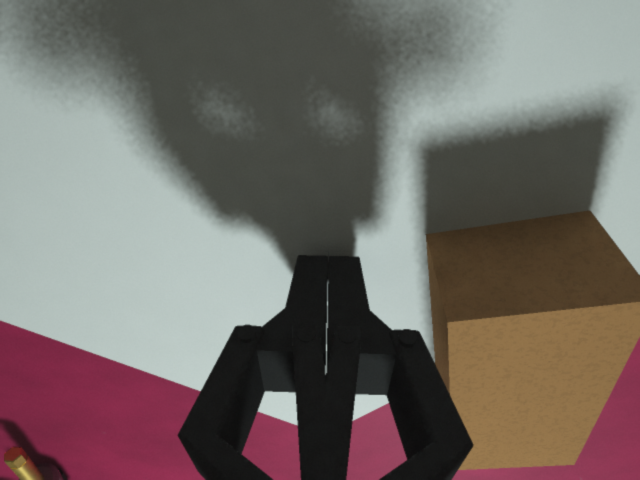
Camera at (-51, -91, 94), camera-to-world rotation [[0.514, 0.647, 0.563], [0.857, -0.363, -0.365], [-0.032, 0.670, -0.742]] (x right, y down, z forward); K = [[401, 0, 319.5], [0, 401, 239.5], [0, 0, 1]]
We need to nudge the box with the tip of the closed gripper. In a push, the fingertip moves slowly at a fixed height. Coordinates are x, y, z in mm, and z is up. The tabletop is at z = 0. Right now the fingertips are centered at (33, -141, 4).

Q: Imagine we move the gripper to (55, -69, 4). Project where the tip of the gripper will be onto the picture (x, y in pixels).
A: (577, 242)

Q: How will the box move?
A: It slides, and turns clockwise by about 55° (seen from above).

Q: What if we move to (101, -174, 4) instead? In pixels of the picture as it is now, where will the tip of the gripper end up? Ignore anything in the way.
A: (341, 391)

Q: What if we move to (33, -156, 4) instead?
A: (289, 292)
